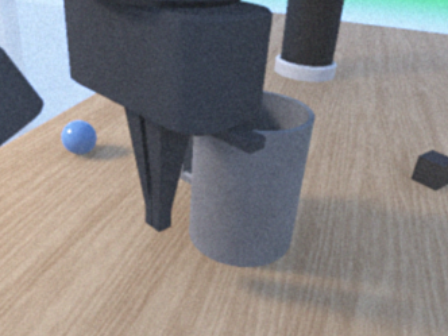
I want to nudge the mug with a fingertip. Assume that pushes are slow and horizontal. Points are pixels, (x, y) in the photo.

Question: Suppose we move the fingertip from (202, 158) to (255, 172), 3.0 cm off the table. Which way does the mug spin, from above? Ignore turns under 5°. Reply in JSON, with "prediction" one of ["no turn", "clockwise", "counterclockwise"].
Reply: {"prediction": "clockwise"}
